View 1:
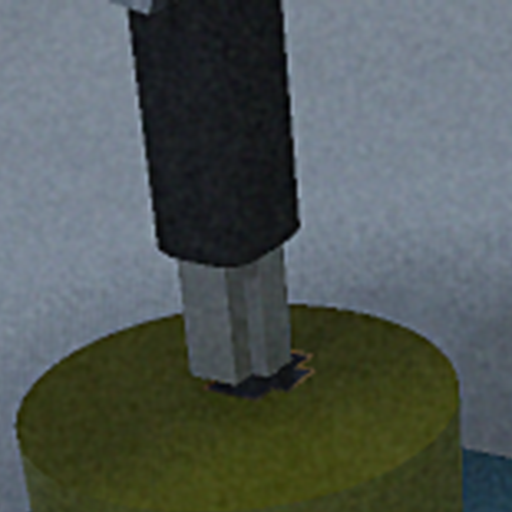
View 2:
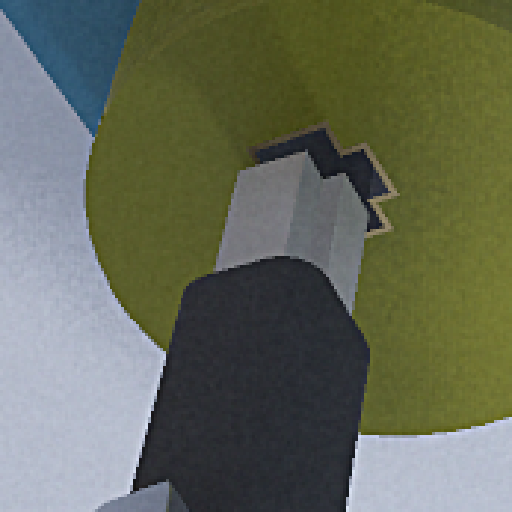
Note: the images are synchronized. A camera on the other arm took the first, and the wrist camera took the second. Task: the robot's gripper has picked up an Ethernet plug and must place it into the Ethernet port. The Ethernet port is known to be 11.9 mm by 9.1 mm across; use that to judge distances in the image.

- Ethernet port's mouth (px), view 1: (258, 372)
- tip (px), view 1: (242, 361)
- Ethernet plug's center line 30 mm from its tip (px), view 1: (215, 109)
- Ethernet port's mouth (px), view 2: (320, 189)
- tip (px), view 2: (301, 208)
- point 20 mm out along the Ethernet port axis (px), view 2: (289, 348)
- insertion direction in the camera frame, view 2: [0.12, -0.74, 0.67]
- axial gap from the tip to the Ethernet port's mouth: 0.1 cm
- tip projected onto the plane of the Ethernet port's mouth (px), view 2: (303, 199)
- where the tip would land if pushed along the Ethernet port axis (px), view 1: (243, 371)

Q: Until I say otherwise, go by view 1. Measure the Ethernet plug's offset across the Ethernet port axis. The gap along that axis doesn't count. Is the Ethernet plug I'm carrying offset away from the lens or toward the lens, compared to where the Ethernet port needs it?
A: It's offset away from the lens.

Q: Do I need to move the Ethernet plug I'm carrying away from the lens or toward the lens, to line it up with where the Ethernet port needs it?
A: I need to move it toward the lens.

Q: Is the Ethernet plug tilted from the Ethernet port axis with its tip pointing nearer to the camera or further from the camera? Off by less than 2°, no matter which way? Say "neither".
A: neither

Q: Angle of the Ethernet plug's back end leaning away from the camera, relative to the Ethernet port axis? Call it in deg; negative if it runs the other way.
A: 0

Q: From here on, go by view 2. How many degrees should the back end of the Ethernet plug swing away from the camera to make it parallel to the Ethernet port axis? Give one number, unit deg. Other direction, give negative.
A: 0
